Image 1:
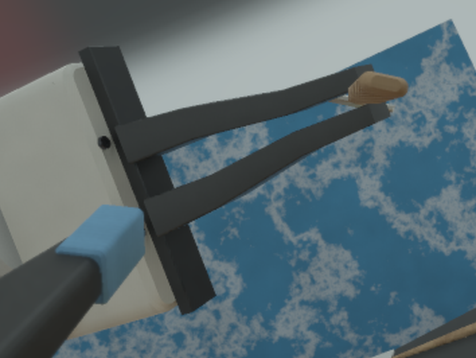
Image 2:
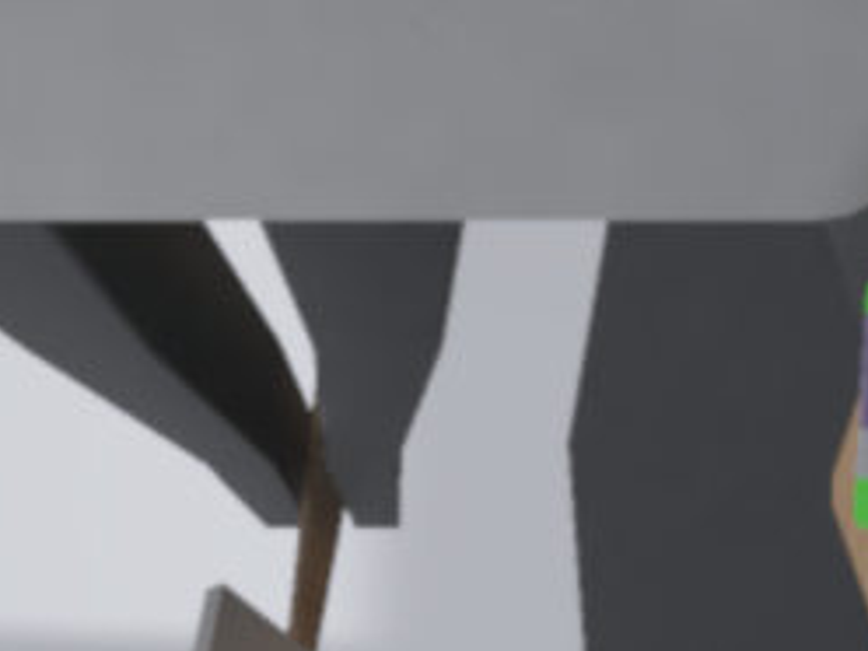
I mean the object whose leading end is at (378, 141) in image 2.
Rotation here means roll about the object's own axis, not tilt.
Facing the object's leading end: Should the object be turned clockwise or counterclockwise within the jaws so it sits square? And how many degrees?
counterclockwise, 31.9 deg

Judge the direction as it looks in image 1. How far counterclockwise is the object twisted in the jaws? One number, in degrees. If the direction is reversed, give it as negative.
-31.9
